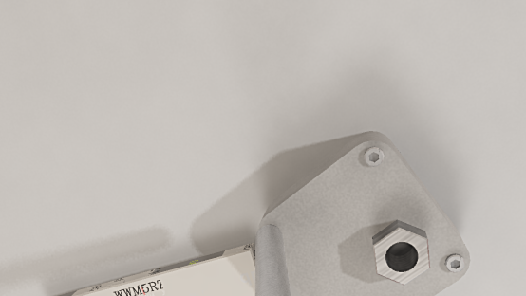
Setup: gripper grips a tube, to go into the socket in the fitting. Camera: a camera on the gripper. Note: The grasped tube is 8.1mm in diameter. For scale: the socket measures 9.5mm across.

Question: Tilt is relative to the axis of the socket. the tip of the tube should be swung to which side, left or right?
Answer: right
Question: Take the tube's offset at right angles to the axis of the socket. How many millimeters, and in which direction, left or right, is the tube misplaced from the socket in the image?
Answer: 39.2 mm, left
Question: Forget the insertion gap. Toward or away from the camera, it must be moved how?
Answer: Away from the camera
